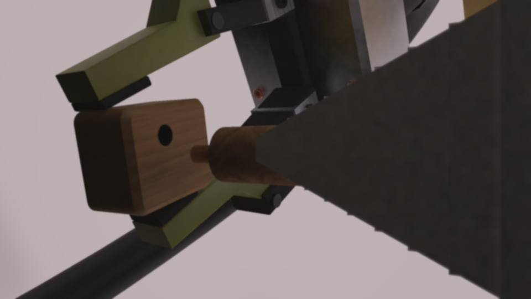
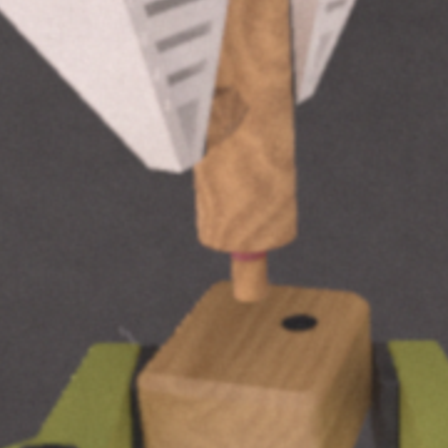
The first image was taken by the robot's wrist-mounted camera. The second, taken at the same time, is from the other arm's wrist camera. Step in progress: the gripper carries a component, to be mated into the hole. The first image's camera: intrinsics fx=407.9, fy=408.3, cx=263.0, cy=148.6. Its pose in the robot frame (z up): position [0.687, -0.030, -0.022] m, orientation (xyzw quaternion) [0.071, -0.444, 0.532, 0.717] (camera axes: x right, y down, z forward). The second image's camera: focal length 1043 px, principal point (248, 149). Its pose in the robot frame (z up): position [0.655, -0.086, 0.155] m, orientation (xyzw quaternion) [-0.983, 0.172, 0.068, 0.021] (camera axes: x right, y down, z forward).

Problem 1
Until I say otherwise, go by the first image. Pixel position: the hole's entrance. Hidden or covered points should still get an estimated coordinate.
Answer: (165, 135)

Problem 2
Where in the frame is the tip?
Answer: (196, 154)

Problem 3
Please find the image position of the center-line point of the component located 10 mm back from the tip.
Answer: (231, 154)

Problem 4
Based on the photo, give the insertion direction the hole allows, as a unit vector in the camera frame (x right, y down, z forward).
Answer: [-0.88, 0.00, 0.47]

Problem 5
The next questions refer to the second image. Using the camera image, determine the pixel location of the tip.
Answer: (250, 294)

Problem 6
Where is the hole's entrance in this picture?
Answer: (299, 322)

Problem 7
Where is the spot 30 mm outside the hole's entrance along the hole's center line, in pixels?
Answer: (286, 102)

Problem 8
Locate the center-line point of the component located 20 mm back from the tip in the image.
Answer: (243, 144)

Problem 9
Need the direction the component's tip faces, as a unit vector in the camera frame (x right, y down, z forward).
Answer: [0.05, 0.96, 0.29]

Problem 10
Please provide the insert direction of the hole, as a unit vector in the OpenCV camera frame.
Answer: [0.07, 0.94, 0.32]

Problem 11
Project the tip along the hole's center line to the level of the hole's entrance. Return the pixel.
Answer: (253, 331)

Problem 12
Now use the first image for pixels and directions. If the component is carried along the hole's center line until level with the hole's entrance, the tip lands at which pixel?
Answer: (178, 154)

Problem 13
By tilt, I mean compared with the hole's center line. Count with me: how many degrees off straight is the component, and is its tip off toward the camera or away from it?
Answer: 2.6 degrees, away from the camera.

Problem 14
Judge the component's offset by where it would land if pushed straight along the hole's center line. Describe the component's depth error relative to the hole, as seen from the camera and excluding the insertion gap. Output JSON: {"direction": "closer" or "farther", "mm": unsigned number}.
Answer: {"direction": "farther", "mm": 4.4}

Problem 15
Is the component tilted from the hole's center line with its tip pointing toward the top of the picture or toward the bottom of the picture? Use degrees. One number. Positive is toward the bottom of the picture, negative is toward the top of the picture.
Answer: -0.1

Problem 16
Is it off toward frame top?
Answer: No

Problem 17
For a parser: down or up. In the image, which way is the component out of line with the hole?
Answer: down
